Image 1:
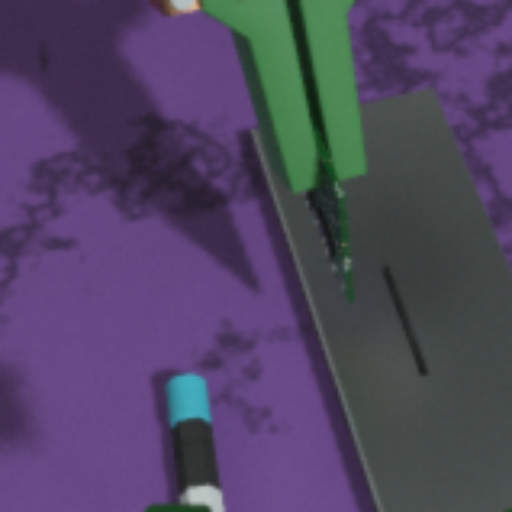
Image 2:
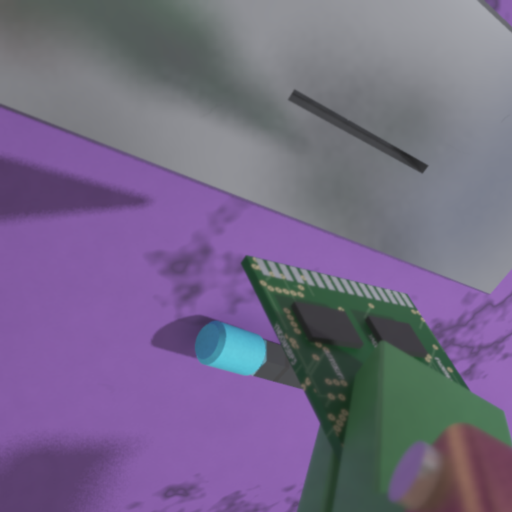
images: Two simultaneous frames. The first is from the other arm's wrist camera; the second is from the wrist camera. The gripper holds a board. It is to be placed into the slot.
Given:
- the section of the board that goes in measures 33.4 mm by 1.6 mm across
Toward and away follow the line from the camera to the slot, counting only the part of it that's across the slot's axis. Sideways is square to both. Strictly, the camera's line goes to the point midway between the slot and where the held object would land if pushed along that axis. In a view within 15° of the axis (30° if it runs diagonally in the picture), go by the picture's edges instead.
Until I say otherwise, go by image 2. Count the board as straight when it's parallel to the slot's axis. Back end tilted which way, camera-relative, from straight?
Away from the camera.

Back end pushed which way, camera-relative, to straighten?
Toward the camera.

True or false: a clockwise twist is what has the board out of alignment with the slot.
False
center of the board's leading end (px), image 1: [327, 244]
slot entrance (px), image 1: [404, 318]
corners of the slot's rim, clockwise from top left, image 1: [380, 265], [388, 263], [429, 374], [421, 376]
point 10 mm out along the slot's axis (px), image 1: [405, 296]
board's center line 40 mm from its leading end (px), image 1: [315, 136]
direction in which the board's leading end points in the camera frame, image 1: [0.05, 0.43, 0.90]
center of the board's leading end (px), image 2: [332, 279]
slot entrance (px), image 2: [365, 136]
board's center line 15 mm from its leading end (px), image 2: [372, 346]
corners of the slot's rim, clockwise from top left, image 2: [294, 89], [428, 165], [422, 173], [287, 99]
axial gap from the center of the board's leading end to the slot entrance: 25.6 mm
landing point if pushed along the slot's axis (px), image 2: [277, 190]
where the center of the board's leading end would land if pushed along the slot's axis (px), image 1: [330, 306]
